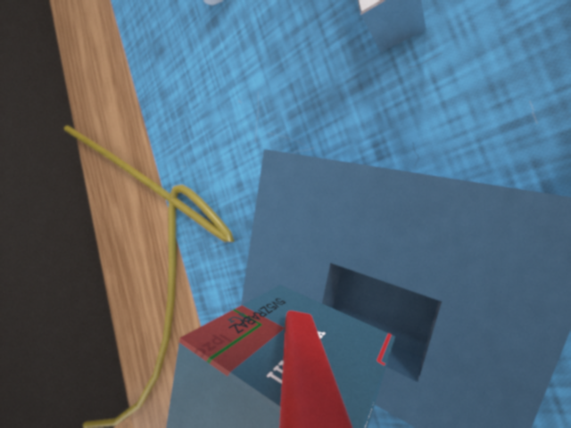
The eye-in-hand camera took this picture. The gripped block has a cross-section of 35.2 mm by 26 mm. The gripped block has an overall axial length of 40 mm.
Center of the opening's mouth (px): (371, 318)
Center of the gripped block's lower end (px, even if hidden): (322, 347)
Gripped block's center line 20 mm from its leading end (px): (289, 386)
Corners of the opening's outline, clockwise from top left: (330, 262), (441, 301), (417, 382), (315, 332)
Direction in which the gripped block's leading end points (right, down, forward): [0.49, -0.05, 0.87]
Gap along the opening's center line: 35.8 mm
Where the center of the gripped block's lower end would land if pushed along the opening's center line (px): (357, 304)
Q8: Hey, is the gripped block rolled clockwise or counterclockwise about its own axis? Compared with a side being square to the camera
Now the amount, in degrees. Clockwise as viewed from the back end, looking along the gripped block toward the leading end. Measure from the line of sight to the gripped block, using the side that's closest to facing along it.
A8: 21° counterclockwise
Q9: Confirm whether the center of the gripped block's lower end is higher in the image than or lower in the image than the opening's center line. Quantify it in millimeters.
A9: 4.7 mm higher
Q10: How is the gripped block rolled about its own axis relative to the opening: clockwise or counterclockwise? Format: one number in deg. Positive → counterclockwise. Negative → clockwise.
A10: -1
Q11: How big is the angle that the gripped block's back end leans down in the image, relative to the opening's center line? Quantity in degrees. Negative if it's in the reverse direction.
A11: -2
